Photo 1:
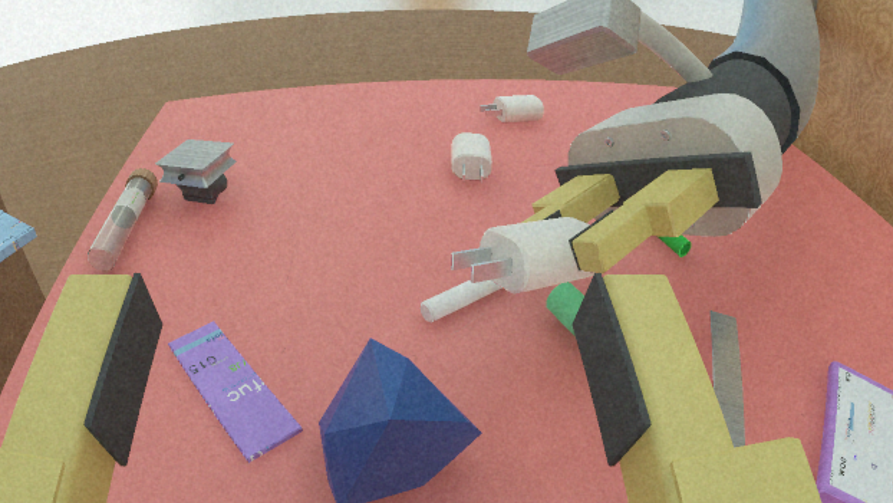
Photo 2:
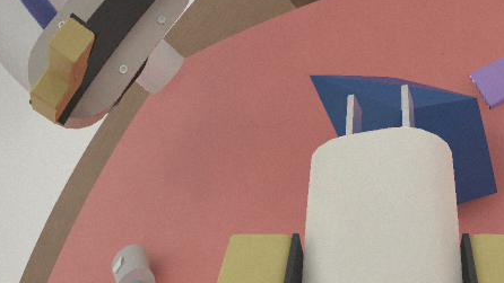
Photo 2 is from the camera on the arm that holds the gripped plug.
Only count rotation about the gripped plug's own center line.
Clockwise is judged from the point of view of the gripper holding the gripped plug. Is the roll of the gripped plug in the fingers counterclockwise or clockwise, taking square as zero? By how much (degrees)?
15 degrees counterclockwise
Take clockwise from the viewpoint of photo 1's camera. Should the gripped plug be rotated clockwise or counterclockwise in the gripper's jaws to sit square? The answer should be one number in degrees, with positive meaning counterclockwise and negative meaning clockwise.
15
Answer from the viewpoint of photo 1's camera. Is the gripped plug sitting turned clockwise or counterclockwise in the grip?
clockwise
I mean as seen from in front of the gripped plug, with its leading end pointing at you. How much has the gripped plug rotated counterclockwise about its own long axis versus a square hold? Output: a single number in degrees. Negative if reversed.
-15
